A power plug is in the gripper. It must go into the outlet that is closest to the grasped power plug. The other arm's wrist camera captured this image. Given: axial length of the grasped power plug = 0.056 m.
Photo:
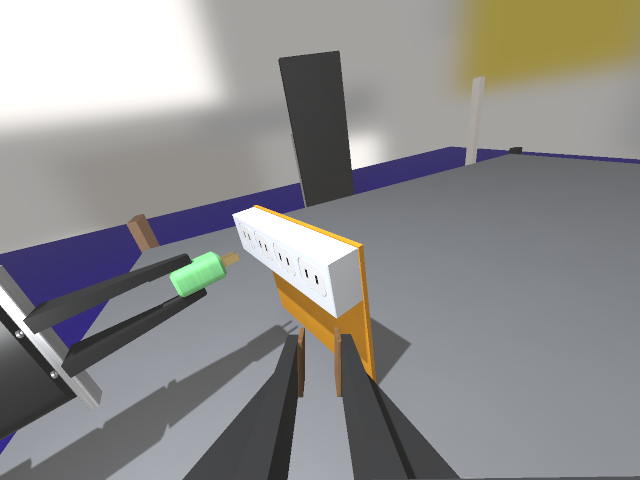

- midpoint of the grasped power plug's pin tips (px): (236,255)
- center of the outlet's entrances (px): (263,245)
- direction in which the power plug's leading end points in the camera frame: [0.78, -0.41, 0.48]
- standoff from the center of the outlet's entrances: 25 mm
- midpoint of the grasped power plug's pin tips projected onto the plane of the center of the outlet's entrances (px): (260,244)
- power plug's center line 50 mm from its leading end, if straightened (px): (180,280)

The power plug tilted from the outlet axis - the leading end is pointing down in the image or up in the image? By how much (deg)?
up, 1 degree

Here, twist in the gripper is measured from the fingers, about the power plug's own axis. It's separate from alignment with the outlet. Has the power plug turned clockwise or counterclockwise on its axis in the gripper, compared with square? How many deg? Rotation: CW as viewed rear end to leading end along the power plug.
Can't tell exactly from this view: somewhere between 25 degrees clockwise and 6 degrees counterclockwise. I'd look again from closer, or from another side.

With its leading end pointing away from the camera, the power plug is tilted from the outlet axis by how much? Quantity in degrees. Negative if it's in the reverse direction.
-1

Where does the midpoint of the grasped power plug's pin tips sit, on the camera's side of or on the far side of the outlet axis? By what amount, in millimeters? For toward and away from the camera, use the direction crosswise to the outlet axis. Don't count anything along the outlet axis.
Can't tell exactly from this view: probably between 2 mm to the camera's side and 11 mm to the far side. I'd look again from closer, or from another side.

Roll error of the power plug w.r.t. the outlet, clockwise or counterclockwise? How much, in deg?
Unclear from this view: probably between 4 degrees counterclockwise and 35 degrees counterclockwise. I'd look again from closer, or from another side.
